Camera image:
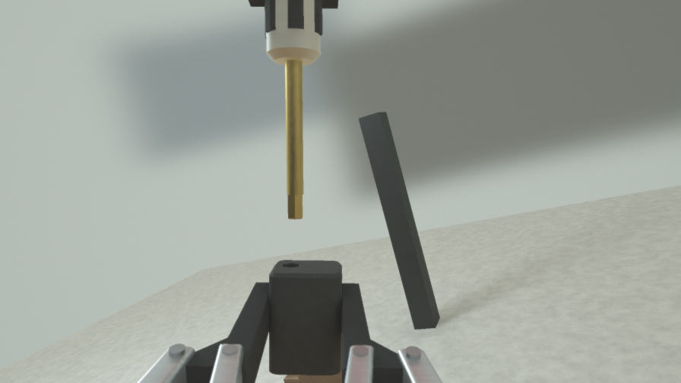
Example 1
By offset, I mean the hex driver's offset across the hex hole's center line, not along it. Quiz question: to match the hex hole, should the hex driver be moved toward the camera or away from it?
Toward it
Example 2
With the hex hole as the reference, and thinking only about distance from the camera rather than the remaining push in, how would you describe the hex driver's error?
Further from the camera than the target
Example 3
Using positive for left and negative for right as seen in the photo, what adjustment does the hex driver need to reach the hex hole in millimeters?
+1.7 mm
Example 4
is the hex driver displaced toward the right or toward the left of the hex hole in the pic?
toward the right
